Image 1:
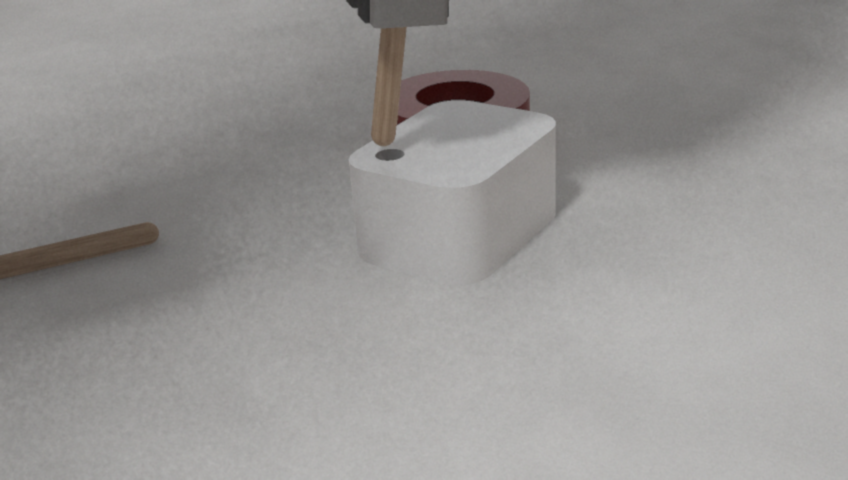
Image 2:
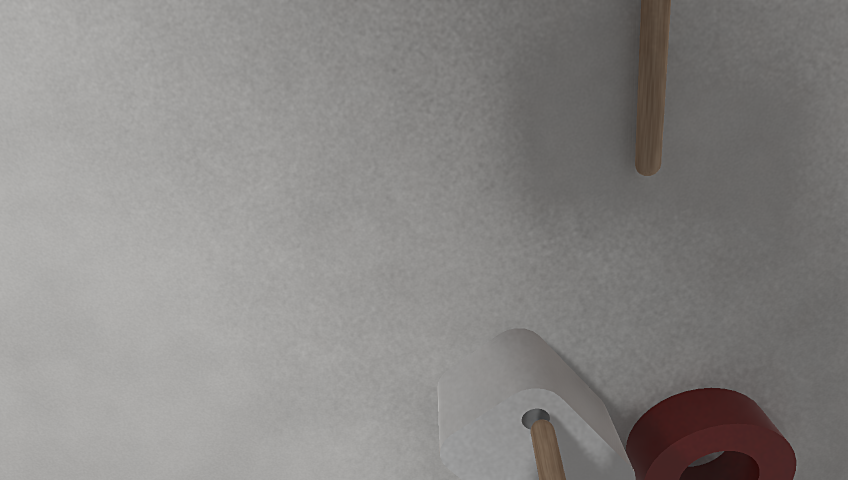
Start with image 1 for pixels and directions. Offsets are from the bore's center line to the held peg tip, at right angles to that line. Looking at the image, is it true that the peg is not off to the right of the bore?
Yes
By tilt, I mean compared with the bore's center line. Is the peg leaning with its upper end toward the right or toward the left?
Its upper end is leaning toward the right.
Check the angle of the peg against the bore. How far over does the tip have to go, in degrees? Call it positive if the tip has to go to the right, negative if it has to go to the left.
+10°
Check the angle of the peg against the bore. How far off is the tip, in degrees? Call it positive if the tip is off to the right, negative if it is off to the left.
-10°
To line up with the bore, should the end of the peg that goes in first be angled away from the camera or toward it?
away
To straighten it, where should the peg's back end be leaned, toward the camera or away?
It should be leaned toward the camera.
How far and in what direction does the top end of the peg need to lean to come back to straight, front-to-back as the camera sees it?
2° toward the camera
